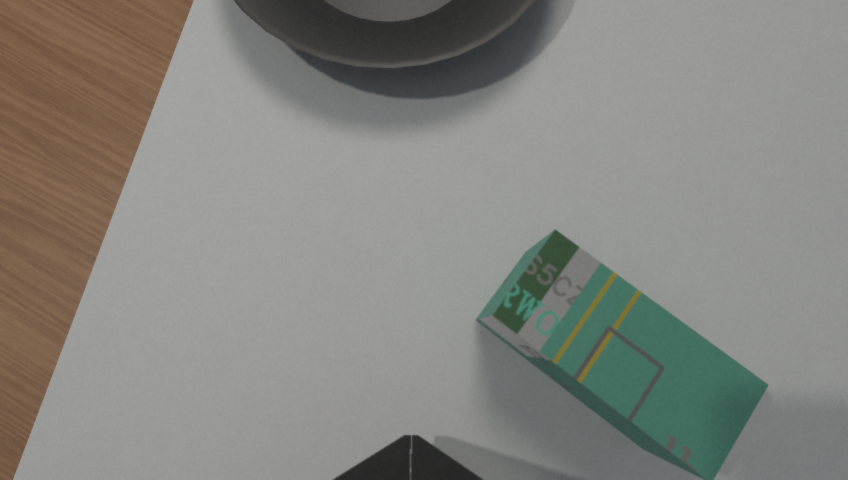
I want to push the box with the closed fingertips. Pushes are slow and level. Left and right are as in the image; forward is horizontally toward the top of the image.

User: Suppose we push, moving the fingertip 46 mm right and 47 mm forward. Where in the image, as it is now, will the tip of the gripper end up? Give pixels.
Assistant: [542, 310]

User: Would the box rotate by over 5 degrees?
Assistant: Yes
